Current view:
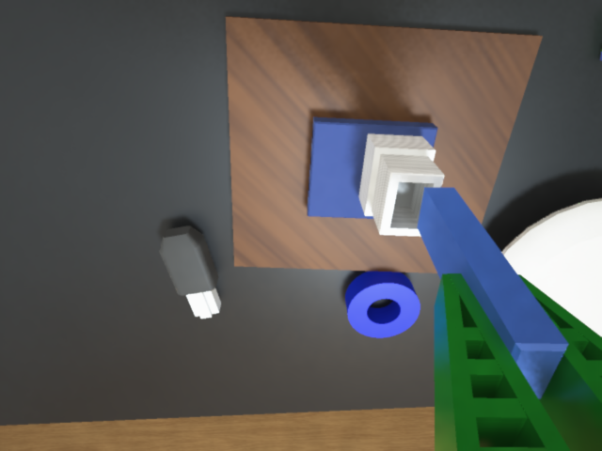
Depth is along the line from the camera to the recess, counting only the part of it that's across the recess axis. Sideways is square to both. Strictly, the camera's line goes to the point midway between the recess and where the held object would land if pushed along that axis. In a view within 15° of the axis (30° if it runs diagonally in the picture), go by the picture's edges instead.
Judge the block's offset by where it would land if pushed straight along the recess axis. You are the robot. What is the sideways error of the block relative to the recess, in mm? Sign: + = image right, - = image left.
+5.8 mm

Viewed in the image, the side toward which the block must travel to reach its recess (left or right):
Left

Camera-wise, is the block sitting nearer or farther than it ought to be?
farther

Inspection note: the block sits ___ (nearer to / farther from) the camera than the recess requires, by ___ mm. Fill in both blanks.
Farther from, 4.1 mm

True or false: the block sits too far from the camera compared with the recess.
True

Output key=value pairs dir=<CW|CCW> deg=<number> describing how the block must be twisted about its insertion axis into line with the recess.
dir=CW deg=3

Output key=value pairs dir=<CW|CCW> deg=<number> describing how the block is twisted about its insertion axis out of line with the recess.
dir=CCW deg=3

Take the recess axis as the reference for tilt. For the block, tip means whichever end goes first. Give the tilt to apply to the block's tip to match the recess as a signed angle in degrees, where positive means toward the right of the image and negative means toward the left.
-2°

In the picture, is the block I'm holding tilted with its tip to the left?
No
